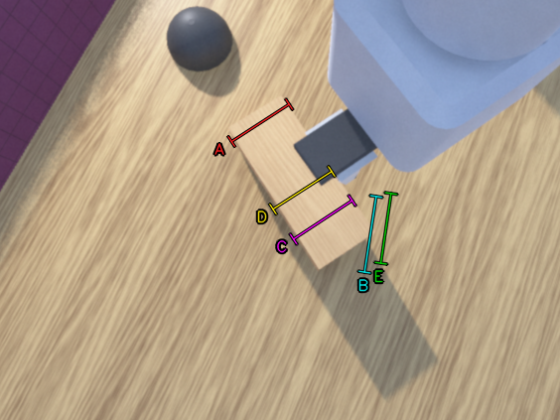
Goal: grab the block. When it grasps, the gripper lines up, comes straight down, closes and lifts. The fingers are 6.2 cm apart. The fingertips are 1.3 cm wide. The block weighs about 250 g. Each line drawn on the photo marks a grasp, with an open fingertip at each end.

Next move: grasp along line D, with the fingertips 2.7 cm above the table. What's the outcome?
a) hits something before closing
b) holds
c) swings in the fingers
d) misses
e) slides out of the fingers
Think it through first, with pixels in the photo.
Open fingertips: (272, 209) and (331, 171)
Way in: clear.
The fingers overlap it by 2.9 cm from their tips.
Width at the pads: 5.3 cm
Once gripped, the pads press on it head-on.
Weight: about 250 g
Center of mass: (300, 186), 0.4 cm horizontally from the middle of where it's gripped
The pads can hold that.
Answer: b
